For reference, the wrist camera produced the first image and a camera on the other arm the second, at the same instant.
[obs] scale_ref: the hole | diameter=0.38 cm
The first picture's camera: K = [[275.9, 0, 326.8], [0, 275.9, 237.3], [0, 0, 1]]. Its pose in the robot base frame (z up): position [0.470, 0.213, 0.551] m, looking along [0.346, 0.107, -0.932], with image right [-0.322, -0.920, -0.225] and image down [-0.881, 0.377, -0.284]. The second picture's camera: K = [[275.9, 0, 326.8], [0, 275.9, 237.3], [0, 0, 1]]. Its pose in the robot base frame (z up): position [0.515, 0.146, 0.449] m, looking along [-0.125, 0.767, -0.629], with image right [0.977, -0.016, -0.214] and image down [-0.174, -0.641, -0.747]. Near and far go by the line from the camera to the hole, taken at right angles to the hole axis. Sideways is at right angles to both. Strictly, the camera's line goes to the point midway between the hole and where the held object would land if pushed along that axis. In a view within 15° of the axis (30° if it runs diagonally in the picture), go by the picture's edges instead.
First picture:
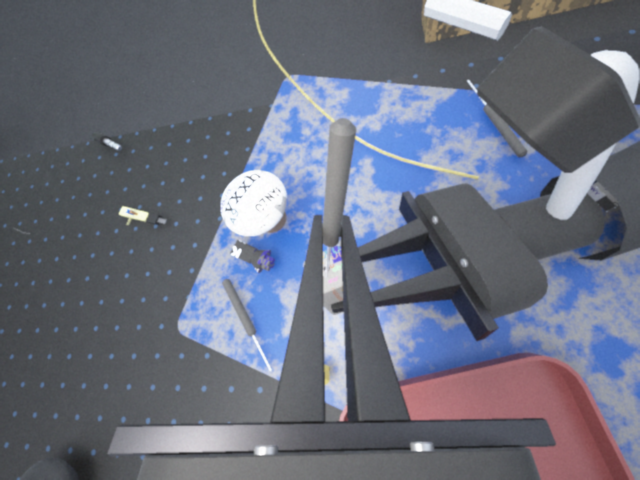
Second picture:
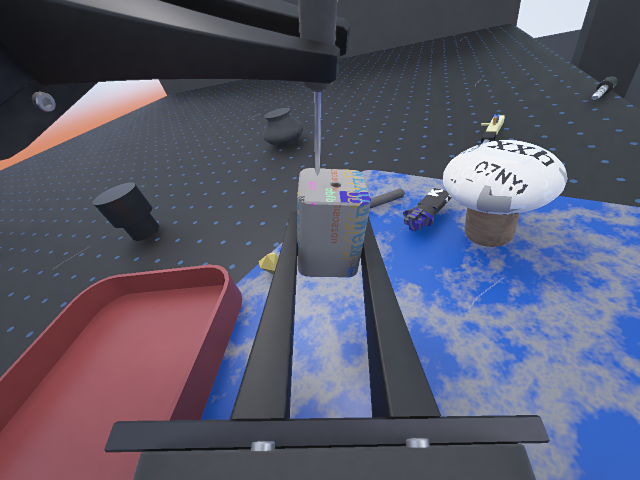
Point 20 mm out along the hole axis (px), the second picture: (341, 129)
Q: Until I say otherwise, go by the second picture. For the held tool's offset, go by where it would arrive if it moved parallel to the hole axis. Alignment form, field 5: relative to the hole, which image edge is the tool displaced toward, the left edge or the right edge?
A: Left edge
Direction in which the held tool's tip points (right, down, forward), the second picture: [-0.03, 0.48, 0.87]
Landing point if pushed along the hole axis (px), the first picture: (327, 279)
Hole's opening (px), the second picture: (336, 184)
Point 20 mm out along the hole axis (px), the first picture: (314, 251)
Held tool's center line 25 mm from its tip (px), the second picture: (317, 116)
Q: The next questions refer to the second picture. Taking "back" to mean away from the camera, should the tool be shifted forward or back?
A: forward
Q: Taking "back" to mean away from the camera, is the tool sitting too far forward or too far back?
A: too far back
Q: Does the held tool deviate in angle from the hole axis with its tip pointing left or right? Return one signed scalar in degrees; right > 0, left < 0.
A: +0.8
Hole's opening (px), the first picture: (326, 268)
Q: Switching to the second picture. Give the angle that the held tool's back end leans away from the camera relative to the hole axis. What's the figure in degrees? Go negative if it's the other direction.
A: -21.3
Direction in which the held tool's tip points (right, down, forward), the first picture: [-0.06, 0.59, 0.80]
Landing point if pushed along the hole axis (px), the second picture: (317, 181)
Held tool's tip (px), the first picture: (326, 277)
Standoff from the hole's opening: 2.4 mm
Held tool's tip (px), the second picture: (317, 175)
